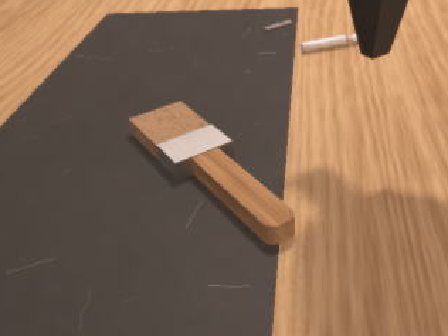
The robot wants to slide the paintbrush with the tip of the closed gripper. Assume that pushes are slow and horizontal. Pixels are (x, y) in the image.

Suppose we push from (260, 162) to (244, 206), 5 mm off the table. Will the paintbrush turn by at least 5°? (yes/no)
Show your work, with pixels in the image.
In the image, it goes mostly down.
The center of mass is at (201, 157).
The push's line passes right of the center of mass.
Pushing down, right of the center of mass, turns it clockwise.
Answer: yes
